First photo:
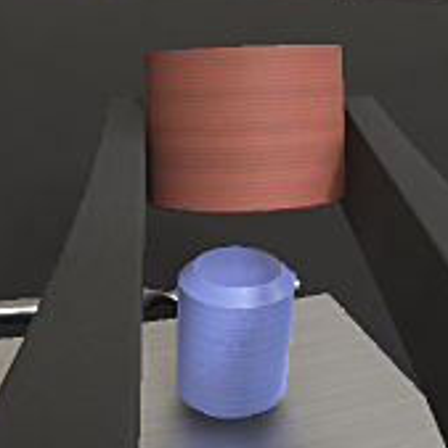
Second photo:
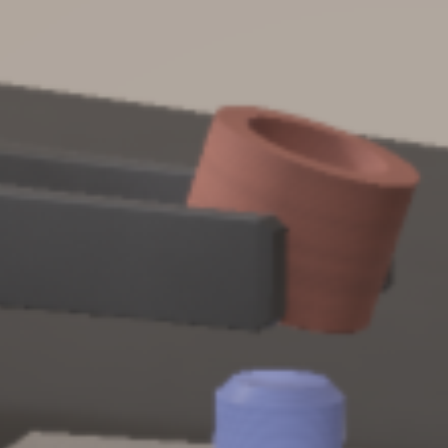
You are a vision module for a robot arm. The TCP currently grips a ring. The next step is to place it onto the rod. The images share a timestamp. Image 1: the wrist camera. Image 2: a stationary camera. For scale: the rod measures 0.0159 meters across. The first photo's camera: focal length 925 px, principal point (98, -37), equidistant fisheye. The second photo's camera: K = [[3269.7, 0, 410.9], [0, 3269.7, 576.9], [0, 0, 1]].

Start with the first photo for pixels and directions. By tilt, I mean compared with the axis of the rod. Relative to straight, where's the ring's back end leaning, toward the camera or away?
It's leaning away from the camera.

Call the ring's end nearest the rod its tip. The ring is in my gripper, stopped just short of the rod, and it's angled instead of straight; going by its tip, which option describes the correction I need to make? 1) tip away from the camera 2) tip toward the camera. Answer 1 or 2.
1

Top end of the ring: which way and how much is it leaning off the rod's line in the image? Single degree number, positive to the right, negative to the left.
-4°

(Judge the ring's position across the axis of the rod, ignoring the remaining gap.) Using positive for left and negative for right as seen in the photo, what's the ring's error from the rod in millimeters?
-0.7 mm

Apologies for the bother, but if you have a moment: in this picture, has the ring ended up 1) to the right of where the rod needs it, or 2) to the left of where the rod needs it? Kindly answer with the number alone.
1

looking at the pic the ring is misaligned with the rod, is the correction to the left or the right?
to the left

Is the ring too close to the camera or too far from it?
Too close
